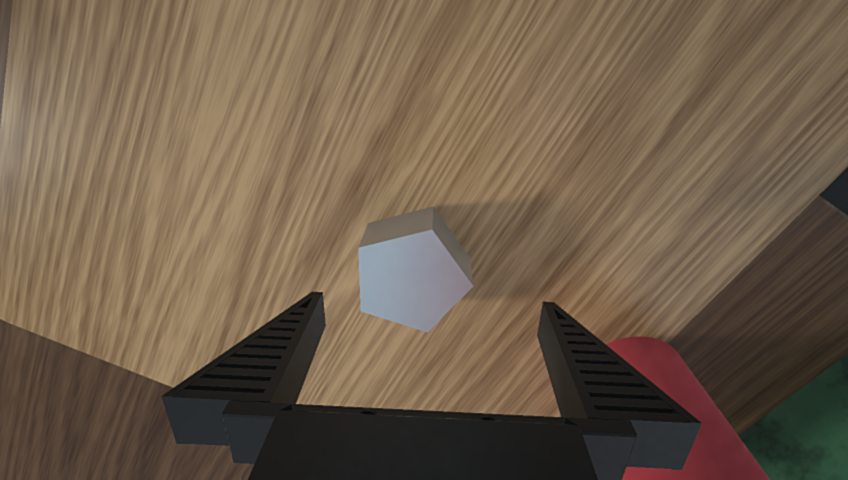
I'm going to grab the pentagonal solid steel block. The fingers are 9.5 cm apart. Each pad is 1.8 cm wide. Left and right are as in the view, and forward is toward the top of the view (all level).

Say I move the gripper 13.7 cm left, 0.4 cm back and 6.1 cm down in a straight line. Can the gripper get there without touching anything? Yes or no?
Yes
